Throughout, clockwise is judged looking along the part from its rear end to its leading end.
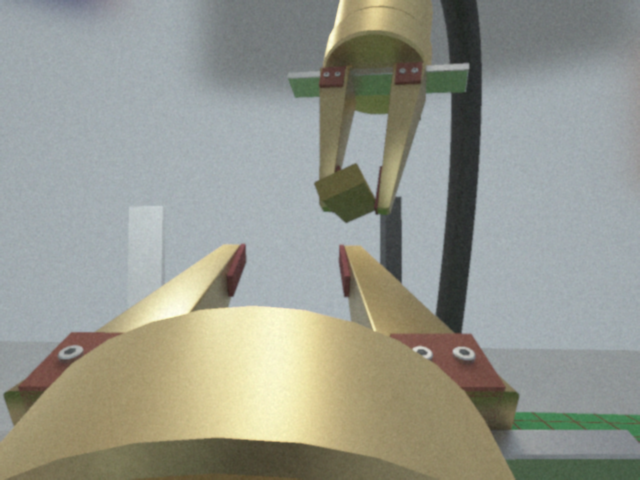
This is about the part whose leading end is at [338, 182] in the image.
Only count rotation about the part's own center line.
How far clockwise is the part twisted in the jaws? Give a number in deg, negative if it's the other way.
+27
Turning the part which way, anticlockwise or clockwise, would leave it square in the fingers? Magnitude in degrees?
27° anticlockwise
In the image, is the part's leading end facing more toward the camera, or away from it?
Toward
